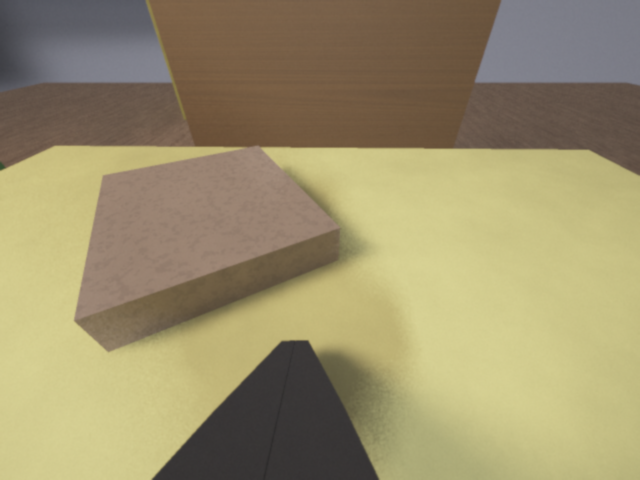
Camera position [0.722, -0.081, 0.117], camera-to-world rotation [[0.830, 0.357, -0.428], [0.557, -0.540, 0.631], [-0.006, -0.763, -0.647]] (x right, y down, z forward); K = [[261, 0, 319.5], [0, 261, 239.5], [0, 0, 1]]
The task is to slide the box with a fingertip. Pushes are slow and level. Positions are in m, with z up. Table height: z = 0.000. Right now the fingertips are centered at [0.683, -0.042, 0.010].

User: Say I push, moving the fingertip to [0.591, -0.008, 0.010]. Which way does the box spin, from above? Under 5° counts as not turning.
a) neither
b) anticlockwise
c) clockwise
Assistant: a
